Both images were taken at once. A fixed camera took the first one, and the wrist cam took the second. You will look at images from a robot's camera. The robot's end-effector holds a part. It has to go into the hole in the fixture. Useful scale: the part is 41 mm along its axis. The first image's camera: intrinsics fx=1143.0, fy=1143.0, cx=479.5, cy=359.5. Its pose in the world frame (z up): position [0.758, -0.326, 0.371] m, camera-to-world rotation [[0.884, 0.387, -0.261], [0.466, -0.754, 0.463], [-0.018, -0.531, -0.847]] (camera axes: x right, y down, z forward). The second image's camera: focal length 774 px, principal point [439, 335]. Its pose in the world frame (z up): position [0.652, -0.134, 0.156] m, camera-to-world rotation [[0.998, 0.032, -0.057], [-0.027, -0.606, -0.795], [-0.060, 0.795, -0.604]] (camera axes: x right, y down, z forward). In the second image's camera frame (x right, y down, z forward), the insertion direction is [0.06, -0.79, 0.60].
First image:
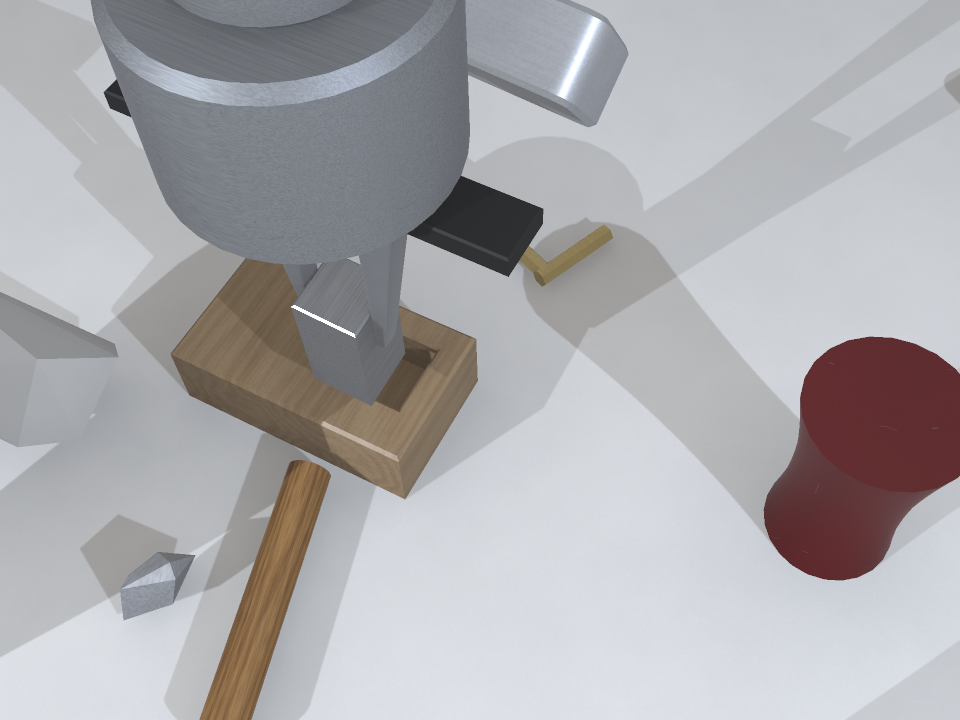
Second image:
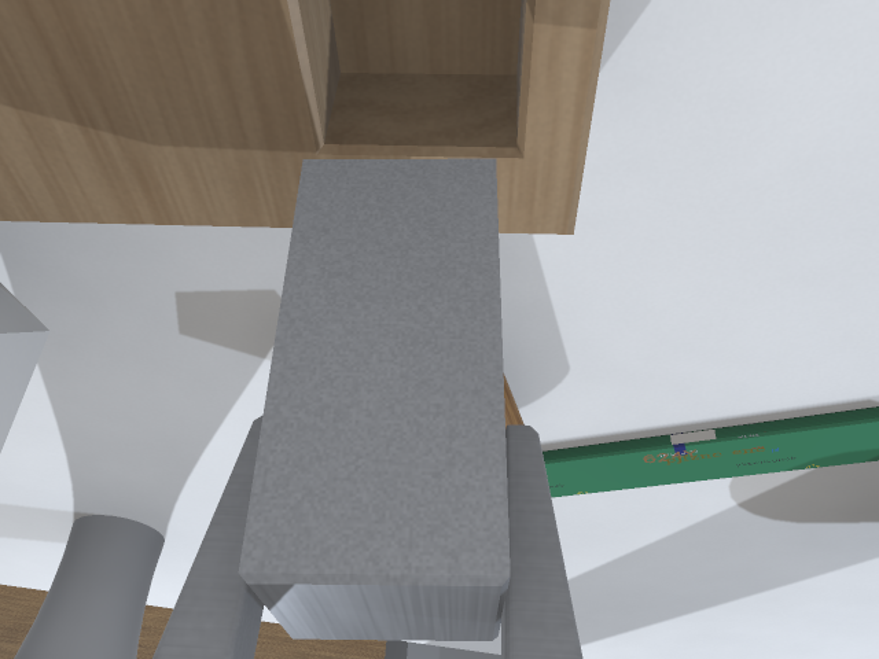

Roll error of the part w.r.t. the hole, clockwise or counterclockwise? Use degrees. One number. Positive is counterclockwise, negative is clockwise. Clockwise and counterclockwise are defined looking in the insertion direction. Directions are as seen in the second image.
-1
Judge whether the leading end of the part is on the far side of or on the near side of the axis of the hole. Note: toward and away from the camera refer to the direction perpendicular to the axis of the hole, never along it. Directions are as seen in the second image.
far side
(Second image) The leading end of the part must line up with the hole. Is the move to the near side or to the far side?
near side
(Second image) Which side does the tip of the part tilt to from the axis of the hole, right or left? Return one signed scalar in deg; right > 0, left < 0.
-3
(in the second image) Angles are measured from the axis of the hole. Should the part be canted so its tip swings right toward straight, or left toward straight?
Right
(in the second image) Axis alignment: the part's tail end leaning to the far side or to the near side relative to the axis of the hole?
far side
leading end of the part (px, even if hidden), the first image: [360, 366]
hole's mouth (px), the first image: [384, 363]
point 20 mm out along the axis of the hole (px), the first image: [378, 325]
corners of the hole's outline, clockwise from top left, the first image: [370, 319], [437, 349], [398, 408], [330, 377]
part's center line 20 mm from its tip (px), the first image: [352, 332]
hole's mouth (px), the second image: [414, 64]
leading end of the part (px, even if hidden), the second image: [405, 219]
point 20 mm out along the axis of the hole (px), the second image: [396, 192]
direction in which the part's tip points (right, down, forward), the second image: [0.02, -0.84, 0.55]
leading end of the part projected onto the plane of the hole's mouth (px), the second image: [414, 142]
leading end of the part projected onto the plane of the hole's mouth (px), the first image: [364, 389]
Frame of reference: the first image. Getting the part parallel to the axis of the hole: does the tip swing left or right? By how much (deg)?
left, 1°
